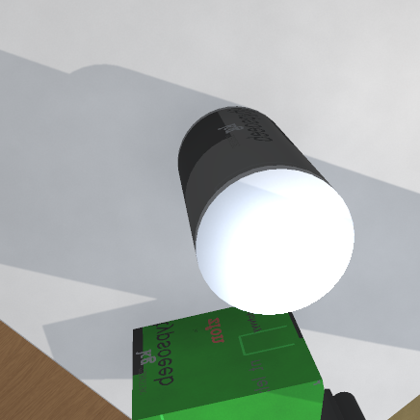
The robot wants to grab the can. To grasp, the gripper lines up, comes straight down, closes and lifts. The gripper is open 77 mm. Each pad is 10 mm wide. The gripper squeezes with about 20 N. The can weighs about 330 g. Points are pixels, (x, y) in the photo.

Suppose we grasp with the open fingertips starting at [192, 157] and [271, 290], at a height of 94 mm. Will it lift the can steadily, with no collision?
Yes.
